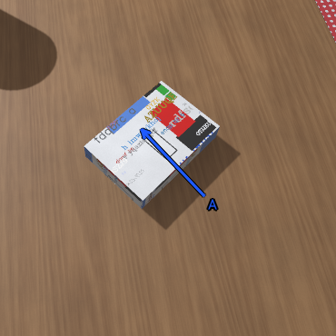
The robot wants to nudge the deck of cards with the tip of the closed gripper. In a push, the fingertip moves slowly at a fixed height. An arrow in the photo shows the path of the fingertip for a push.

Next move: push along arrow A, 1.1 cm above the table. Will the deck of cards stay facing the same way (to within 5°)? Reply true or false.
true
